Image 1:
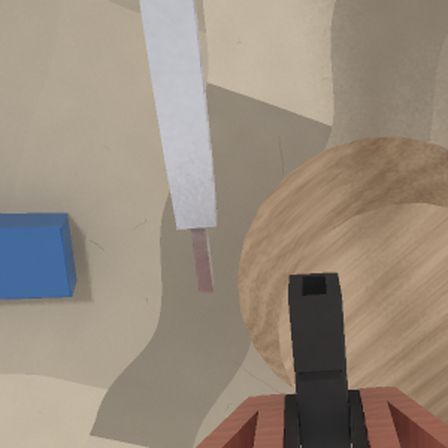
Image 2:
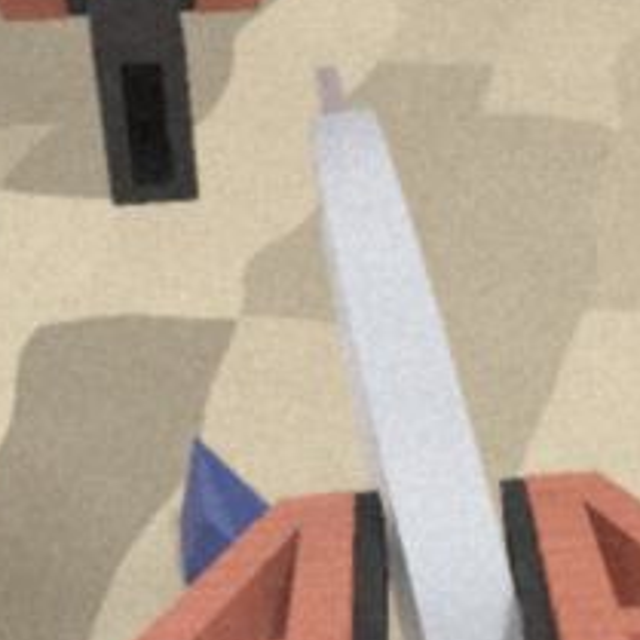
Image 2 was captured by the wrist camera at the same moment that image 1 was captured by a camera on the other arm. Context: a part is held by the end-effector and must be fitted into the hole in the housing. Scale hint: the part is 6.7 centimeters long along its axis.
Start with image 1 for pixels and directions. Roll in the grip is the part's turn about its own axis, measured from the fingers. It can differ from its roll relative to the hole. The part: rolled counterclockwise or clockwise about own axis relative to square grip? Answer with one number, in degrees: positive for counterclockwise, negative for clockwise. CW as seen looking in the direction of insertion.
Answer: -1
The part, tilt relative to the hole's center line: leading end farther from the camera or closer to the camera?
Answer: closer
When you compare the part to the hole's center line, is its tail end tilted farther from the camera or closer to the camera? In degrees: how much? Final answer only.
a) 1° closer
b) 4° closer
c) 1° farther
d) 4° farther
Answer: d
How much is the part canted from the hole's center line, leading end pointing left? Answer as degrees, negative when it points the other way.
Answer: -1
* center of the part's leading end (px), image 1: x=207, y=288
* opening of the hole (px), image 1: x=314, y=285
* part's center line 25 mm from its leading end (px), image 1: x=175, y=44
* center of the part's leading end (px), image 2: x=330, y=114
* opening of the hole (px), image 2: x=147, y=125
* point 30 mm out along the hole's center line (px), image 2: x=192, y=455
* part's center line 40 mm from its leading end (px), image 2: x=449, y=595
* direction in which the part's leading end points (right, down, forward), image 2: [-0.26, -0.79, 0.55]
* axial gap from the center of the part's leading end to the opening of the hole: 0.4 mm
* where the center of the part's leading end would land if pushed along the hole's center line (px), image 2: x=329, y=110
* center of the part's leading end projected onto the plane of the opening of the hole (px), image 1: x=207, y=291
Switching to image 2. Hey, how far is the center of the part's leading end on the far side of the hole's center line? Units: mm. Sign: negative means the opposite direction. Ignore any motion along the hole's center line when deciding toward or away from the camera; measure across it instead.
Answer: 0.7
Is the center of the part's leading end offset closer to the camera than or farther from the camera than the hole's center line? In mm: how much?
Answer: farther, 0.7 mm
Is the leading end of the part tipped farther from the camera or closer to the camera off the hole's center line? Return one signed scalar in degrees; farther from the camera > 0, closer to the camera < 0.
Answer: -4
